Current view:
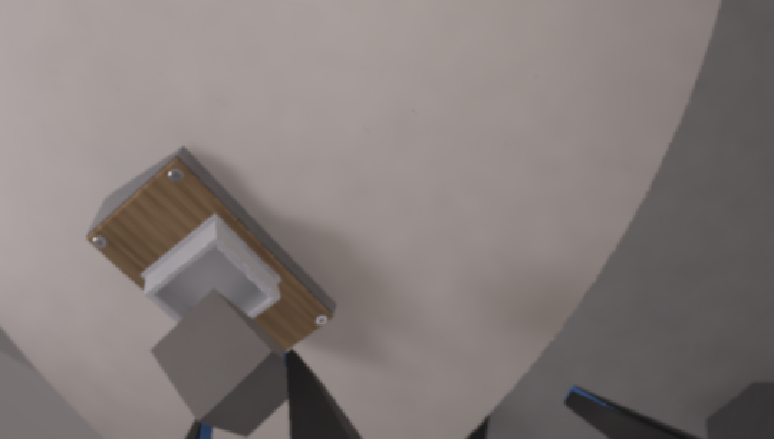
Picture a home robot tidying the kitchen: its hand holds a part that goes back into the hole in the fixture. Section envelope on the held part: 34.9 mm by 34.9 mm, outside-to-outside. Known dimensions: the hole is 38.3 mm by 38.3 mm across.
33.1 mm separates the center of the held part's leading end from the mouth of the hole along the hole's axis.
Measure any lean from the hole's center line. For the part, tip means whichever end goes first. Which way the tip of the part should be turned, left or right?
It should be turned to the right.

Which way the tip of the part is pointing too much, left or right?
It points too much to the left.

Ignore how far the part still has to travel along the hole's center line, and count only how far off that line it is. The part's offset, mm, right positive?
-3.5 mm

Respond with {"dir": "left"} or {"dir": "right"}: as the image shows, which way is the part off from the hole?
{"dir": "left"}

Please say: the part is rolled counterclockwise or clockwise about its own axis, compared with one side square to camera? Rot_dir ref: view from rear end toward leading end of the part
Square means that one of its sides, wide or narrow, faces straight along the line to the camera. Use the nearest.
counterclockwise

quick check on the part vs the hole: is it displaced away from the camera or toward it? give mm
toward the camera, 3.6 mm

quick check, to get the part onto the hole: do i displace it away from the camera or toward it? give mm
away from the camera, 3.6 mm

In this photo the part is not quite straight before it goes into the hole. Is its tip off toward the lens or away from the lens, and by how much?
Toward the lens, 8.2°
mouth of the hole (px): [212, 297]
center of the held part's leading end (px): [205, 335]
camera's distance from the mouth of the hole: 22.5 cm
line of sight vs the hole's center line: 34.0°
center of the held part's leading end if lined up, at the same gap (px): [214, 341]
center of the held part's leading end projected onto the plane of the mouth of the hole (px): [204, 291]
